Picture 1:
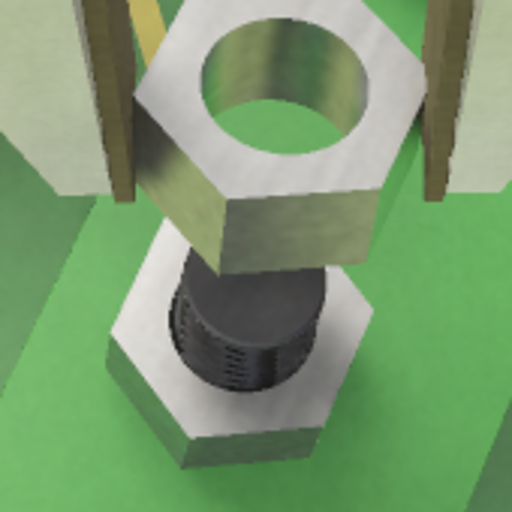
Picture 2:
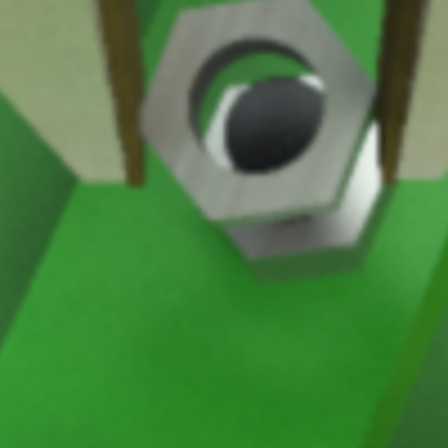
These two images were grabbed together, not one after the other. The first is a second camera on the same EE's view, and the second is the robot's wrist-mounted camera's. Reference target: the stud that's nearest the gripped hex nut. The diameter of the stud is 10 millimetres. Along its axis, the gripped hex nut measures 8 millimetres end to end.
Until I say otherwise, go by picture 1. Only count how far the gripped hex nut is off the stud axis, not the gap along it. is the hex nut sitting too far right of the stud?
no
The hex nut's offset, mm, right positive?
-1.0 mm
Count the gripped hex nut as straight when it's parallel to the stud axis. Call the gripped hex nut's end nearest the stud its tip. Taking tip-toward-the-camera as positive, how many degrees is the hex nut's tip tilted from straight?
13 degrees
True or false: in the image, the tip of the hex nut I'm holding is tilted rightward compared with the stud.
True
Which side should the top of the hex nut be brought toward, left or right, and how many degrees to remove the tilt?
Right, 5°
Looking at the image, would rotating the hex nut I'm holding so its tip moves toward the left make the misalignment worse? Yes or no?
No
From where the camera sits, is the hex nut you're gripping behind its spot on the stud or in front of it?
Behind
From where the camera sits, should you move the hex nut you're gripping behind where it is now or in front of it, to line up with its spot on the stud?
In front
